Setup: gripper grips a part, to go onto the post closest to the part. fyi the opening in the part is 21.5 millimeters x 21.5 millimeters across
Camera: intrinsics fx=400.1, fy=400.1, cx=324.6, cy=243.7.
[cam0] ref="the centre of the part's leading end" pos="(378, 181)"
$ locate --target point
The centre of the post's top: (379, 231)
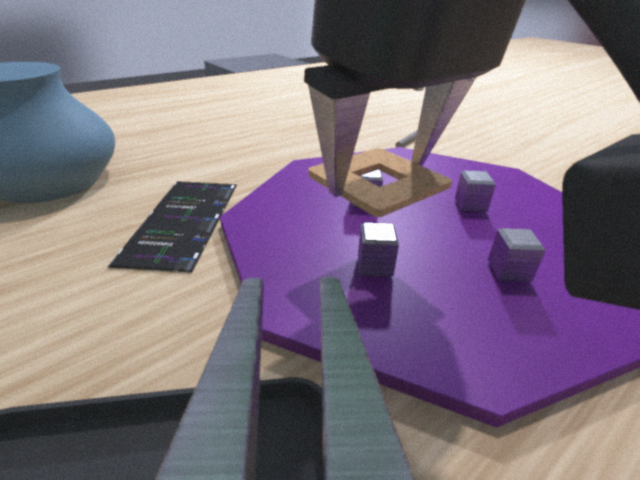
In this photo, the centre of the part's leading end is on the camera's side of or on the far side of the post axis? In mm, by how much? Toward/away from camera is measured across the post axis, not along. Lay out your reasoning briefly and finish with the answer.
Bottom at (378, 181), post at (379, 231)
Gap along the axis ≈ 33.2 mm
Pushed straight on, it lands at (372, 233)
Its miss has a component of 3.0 px towards the camera
Scale that way ≈ 0.91 px/mm
Offset = 3.0 / 0.91 = 3.3 mm
Answer: Camera's side, 3.3 mm

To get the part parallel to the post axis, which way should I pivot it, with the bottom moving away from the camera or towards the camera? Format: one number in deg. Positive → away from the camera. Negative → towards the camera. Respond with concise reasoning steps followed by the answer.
Bottom at (378, 181)
10 mm back along its center line: (380, 164)
If it were straight, that would be at (380, 164)
The difference has a component of 0.0 px towards the camera
At about 0.76 px/mm, that's 0.0 / 0.76 = 0.0 mm
Its top leans asin(0.0 / 10) = 0° that way
Answer: 0

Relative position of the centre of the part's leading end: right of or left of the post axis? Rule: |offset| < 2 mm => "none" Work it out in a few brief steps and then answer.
Bottom at (378, 181), post at (379, 231)
Gap along the axis ≈ 33.2 mm
Pushed straight on, it lands at (372, 233)
Its miss has a component of 7.1 px left
Scale that way ≈ 1.72 px/mm
Offset = 7.1 / 1.72 = 4.1 mm
Answer: Left

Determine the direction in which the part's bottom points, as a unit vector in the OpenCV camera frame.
[-0.03, 0.82, 0.57]

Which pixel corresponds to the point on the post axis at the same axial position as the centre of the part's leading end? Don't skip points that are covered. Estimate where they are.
(386, 180)

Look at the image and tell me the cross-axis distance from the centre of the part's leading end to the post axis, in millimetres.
5.3 mm
